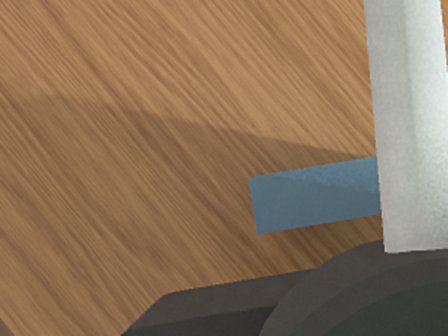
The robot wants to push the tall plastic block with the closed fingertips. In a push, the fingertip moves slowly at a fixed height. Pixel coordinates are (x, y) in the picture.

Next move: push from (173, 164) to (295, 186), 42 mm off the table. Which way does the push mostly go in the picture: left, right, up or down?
right

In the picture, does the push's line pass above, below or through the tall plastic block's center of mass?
Through it

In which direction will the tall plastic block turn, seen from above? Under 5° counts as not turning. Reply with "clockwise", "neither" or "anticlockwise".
neither
